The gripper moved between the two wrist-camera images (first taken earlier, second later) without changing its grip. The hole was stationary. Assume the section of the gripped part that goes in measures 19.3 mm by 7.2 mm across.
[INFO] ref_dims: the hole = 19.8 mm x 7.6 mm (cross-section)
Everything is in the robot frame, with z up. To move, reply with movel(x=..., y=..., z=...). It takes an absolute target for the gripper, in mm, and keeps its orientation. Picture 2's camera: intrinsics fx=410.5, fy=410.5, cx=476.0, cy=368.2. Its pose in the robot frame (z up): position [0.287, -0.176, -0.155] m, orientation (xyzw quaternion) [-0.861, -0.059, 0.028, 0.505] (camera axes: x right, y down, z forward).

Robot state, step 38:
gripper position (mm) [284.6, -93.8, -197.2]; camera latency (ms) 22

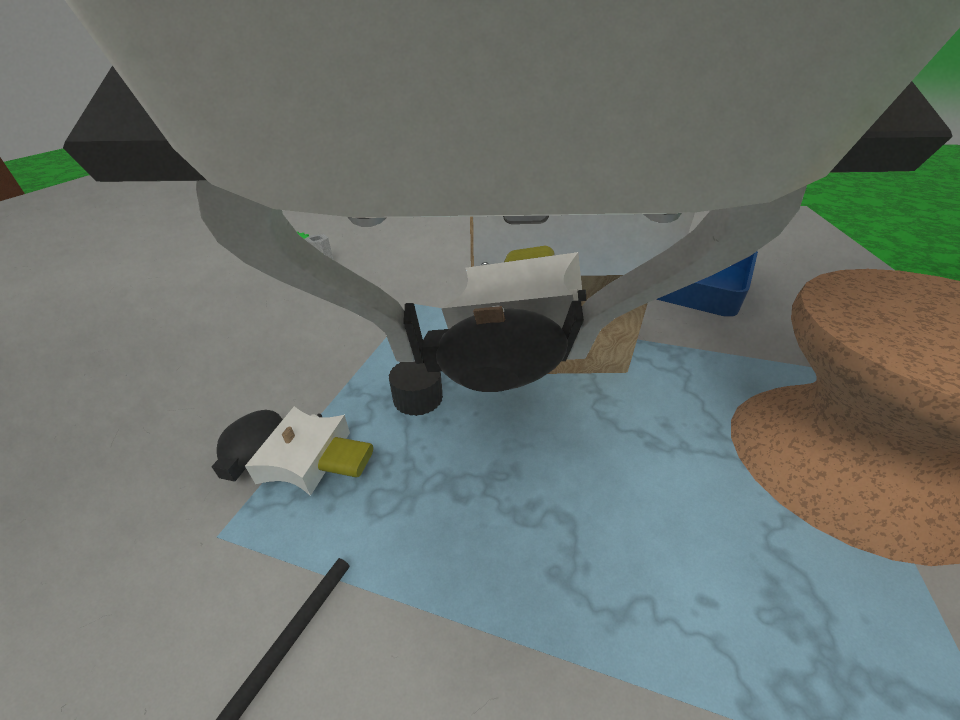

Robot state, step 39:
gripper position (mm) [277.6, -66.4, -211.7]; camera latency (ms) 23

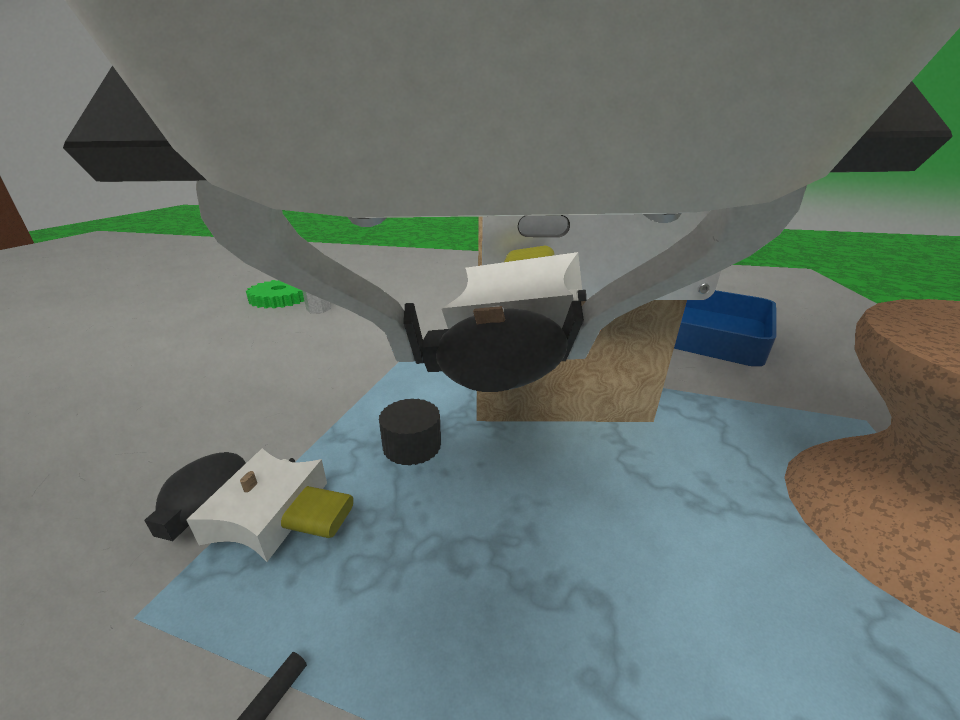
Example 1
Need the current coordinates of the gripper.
[277.6, -66.4, -211.7]

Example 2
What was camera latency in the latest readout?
23 ms
